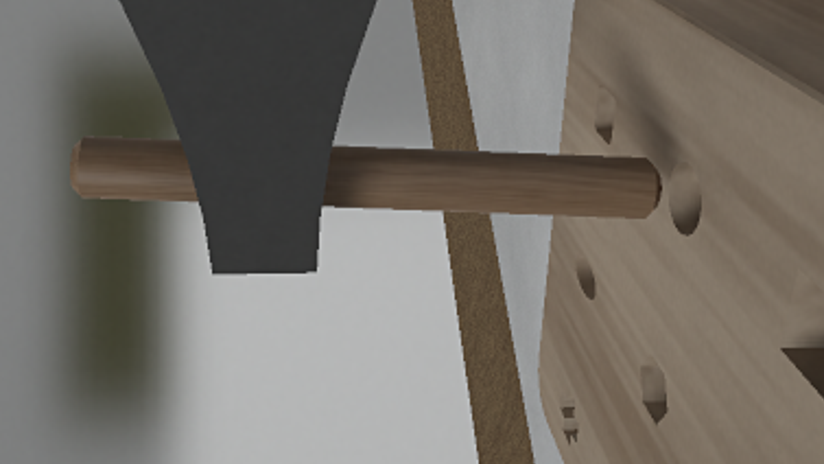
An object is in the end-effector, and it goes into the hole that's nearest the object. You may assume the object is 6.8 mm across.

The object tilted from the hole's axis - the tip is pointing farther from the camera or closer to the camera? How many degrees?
farther, 2 deg
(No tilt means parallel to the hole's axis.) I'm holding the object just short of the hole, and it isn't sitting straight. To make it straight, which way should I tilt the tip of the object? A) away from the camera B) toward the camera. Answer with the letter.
B
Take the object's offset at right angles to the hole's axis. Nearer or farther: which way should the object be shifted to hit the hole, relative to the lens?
Farther
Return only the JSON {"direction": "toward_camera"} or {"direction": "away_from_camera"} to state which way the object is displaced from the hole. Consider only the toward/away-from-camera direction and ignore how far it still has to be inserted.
{"direction": "toward_camera"}
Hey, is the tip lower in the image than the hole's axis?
no
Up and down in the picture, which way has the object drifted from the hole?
Up
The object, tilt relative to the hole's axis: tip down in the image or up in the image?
down
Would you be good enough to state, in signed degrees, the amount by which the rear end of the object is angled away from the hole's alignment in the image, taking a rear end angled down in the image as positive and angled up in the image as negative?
-4°
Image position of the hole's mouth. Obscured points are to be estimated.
(684, 198)
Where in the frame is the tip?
(651, 188)
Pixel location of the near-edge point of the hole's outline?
(701, 198)
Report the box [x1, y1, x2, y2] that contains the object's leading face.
[642, 167, 661, 210]
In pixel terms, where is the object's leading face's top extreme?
(652, 167)
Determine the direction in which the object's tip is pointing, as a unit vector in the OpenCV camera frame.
[1.00, 0.04, 0.02]
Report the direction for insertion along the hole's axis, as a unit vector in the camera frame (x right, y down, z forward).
[1.00, -0.03, -0.02]
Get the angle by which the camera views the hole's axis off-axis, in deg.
66 deg
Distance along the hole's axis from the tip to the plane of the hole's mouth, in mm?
4 mm
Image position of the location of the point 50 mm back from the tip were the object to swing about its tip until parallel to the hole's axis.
(200, 200)
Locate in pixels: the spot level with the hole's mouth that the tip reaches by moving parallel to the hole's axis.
(688, 187)
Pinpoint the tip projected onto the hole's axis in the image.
(648, 199)
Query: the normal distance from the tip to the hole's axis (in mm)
2 mm
